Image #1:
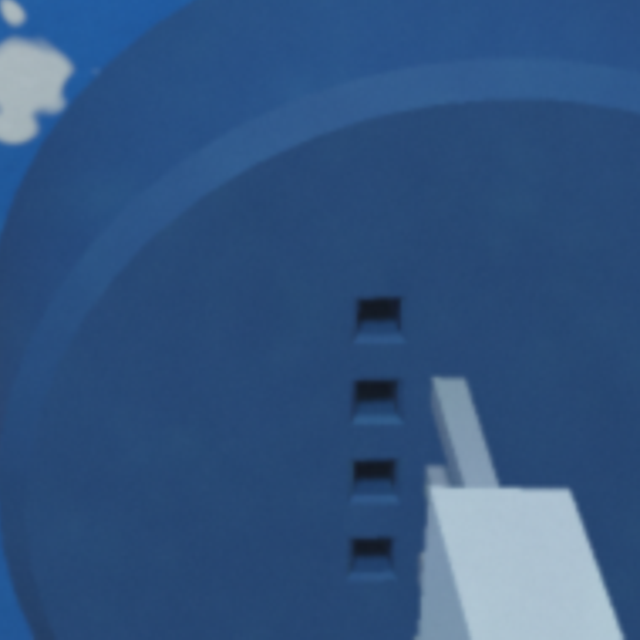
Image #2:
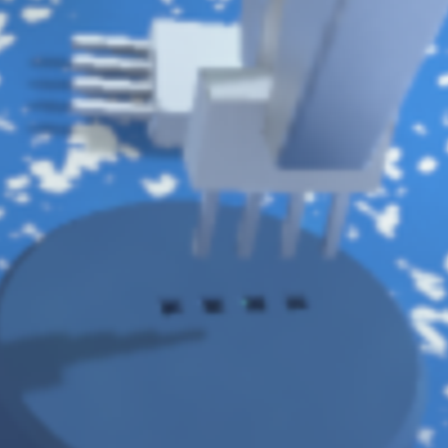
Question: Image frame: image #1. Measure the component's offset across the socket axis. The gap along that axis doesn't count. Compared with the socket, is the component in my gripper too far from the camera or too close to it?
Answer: It's too close to the camera.

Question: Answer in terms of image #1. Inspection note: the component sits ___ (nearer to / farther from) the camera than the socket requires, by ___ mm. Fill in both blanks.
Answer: Nearer to, 1.6 mm

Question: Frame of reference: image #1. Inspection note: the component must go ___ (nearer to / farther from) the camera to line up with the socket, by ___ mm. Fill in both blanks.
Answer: Farther from, 1.6 mm

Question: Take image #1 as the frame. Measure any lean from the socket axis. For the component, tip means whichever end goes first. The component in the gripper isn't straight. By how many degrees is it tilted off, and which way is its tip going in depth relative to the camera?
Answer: 2°, tip away from the camera

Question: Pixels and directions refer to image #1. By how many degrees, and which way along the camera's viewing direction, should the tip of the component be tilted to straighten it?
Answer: 2° toward the camera

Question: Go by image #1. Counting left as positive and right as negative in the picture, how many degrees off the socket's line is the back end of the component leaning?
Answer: 2°

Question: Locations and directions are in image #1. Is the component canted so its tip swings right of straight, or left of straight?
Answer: Right

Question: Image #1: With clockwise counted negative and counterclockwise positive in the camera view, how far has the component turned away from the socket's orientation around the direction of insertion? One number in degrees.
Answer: -2°

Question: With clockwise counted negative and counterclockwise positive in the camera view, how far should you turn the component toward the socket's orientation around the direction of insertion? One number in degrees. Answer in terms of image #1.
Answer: +2°

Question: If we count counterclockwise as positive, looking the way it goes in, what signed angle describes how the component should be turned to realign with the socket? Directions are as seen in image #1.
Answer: 2°

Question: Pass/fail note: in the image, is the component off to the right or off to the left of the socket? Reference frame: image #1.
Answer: Off to the right
